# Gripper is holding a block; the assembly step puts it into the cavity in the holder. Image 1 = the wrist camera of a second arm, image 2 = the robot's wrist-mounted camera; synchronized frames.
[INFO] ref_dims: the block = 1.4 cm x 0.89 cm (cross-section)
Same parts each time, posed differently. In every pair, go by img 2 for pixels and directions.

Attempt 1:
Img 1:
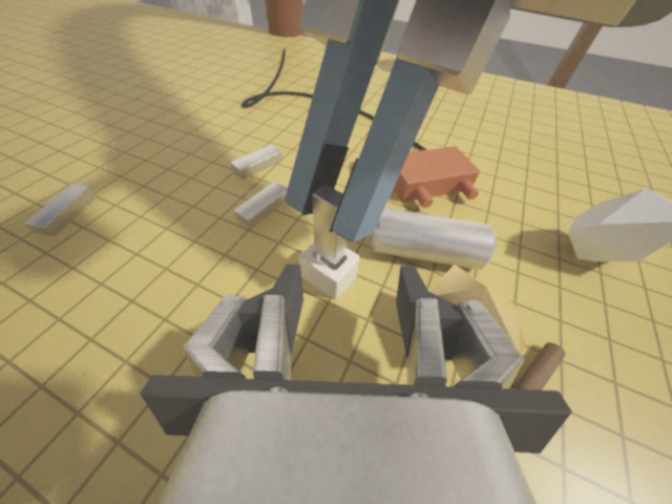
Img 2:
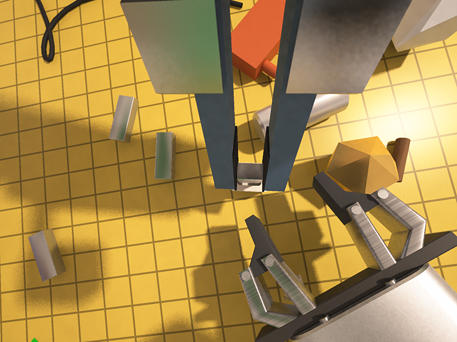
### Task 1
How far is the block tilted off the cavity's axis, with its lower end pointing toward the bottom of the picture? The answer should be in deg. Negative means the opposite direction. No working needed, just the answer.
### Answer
0

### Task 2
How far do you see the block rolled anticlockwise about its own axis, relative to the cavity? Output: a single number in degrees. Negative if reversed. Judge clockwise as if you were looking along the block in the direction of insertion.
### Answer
0

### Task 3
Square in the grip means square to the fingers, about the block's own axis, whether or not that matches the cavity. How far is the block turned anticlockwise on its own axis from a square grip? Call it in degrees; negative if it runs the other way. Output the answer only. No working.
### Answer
0

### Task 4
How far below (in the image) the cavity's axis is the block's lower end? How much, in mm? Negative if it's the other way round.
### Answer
0

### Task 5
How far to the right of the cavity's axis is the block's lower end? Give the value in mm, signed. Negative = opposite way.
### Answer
0

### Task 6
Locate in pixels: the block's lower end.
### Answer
x=249, y=176

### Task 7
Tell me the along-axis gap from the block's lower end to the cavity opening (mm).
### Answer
3

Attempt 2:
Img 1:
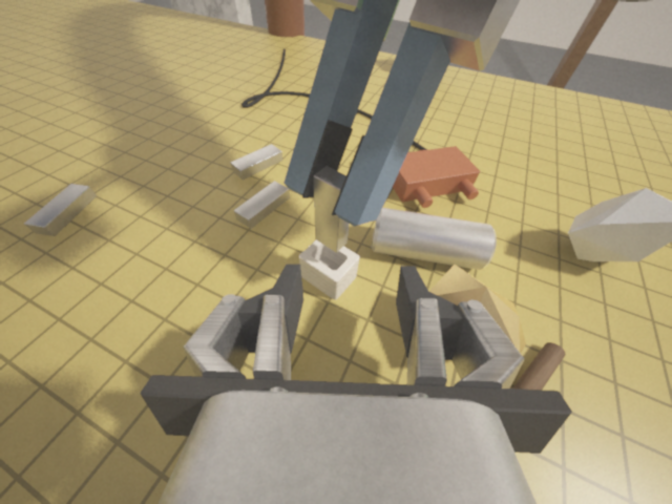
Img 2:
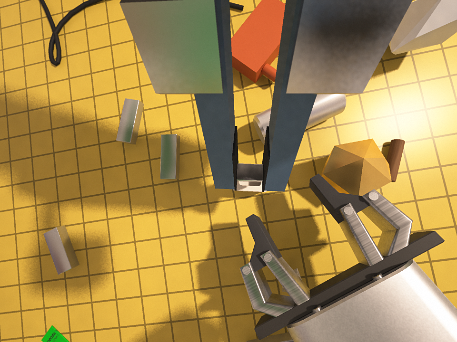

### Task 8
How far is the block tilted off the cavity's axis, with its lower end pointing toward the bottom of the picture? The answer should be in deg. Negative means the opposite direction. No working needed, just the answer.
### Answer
0

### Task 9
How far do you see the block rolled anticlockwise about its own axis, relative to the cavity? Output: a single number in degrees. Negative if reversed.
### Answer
0

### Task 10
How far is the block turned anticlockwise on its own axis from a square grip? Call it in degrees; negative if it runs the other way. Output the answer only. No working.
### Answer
0

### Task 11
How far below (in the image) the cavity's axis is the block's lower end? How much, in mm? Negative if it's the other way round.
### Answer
-1

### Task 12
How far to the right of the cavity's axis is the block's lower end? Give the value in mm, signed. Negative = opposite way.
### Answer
0

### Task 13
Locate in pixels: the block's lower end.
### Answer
x=250, y=175

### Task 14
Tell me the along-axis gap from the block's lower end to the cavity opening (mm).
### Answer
11
